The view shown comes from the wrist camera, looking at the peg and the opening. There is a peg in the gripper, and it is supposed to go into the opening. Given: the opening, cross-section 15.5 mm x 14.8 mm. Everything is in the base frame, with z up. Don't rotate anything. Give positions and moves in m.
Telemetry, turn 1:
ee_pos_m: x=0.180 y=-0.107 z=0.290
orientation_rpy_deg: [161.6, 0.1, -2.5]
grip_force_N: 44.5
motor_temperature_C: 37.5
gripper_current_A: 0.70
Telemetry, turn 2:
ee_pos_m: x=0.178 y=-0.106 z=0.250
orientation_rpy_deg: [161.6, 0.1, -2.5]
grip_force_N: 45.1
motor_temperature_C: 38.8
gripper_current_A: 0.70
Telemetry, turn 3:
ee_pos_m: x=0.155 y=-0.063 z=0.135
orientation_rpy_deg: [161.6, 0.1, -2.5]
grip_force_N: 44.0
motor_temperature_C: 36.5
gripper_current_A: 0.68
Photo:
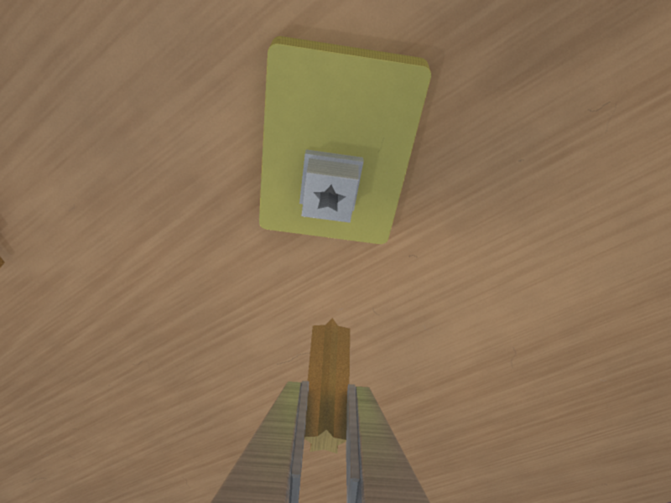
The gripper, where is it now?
x=0.155 y=-0.063 z=0.135

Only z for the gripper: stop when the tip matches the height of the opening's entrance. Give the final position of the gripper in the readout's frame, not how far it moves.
x=0.155 y=-0.063 z=0.055
